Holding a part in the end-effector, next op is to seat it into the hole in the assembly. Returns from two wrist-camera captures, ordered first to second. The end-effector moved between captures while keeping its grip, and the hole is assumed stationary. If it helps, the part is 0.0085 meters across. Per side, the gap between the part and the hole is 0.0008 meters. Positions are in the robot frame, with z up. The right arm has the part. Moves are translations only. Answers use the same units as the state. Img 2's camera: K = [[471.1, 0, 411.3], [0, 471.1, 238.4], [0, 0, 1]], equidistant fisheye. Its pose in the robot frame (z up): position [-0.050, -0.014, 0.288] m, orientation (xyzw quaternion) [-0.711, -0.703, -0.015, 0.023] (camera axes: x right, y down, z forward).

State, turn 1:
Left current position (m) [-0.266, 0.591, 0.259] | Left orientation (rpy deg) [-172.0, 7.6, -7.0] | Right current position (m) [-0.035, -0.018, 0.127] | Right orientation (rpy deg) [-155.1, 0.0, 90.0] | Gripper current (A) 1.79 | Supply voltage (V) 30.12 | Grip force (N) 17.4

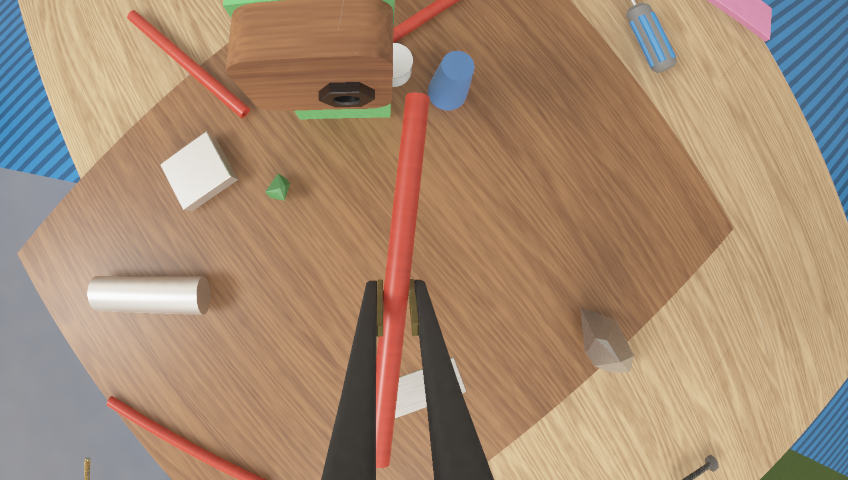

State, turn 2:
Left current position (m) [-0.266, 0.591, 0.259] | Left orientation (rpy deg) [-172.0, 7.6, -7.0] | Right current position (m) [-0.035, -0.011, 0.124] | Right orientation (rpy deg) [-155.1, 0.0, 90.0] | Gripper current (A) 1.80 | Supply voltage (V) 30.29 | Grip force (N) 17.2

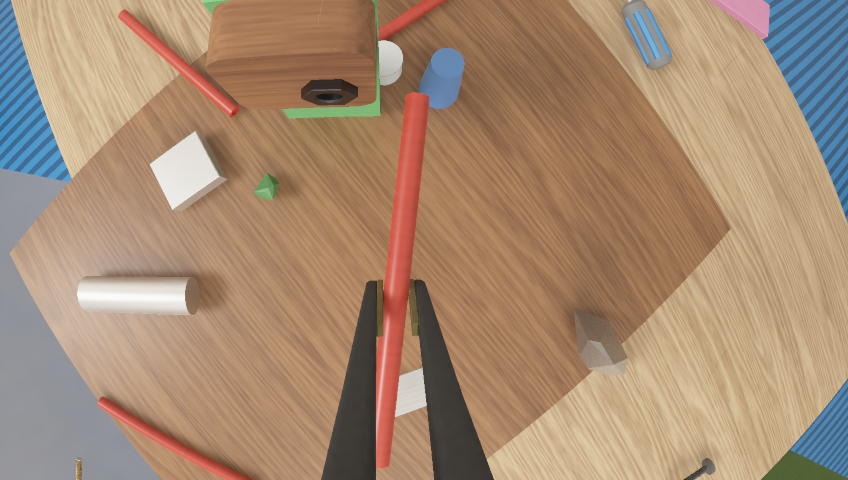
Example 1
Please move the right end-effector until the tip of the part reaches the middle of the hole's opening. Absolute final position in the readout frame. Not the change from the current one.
[-0.037, -0.043, 0.116]
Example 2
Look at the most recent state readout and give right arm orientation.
[-155.1, 0.0, 90.0]
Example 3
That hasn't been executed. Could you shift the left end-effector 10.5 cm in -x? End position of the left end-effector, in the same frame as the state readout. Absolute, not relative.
[-0.371, 0.591, 0.259]
